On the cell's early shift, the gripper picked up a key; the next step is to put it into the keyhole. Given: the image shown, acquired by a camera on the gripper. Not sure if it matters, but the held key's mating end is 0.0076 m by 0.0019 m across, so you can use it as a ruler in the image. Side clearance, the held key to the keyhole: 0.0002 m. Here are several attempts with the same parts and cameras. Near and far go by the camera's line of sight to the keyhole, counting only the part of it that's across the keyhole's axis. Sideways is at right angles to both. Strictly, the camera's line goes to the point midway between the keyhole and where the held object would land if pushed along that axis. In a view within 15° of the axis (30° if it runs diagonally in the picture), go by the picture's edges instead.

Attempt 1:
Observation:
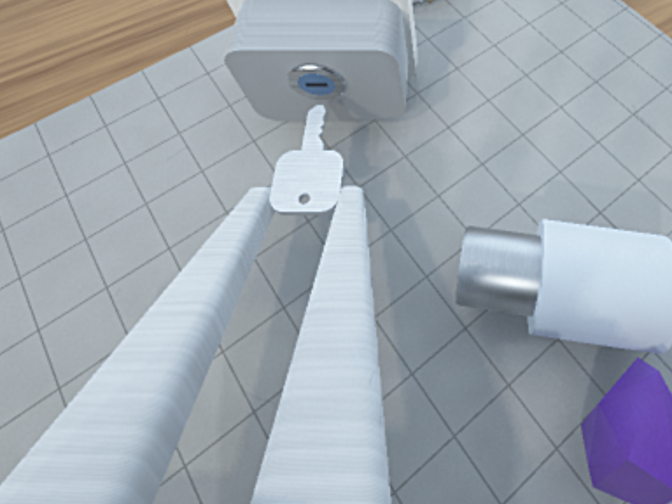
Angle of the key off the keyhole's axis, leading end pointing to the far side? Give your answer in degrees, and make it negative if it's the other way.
0

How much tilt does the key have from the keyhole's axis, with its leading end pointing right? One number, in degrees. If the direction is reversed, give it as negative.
0

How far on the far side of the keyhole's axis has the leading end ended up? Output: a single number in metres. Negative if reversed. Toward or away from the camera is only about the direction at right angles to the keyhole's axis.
0.0018
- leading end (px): (320, 106)
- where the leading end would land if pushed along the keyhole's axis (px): (323, 88)

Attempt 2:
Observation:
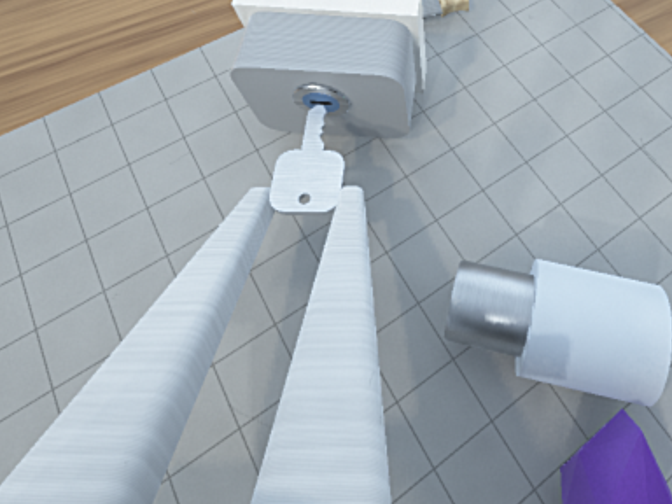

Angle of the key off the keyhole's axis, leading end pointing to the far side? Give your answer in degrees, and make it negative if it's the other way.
3

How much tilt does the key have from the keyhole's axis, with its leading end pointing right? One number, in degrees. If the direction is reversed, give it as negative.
-3

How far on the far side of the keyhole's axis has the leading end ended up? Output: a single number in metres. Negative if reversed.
0.0000
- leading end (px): (320, 106)
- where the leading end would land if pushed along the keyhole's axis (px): (321, 102)

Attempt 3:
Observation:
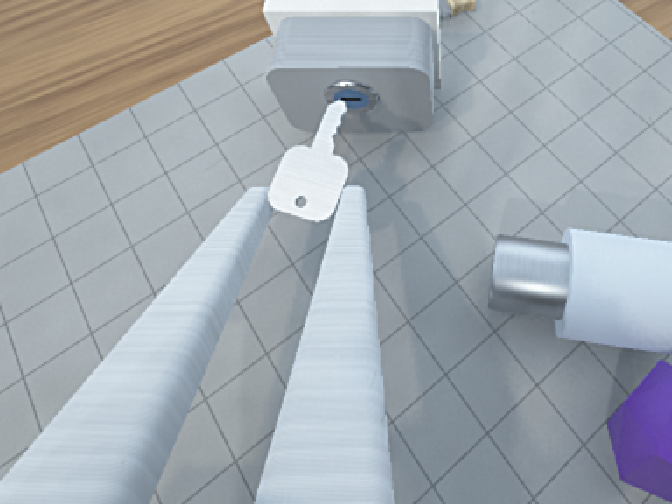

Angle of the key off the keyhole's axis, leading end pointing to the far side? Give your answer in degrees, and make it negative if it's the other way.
-16

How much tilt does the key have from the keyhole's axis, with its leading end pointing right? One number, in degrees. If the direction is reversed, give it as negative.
13

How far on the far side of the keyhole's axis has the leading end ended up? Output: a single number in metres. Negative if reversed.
-0.0149
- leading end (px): (342, 102)
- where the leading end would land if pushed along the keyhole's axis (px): (345, 75)
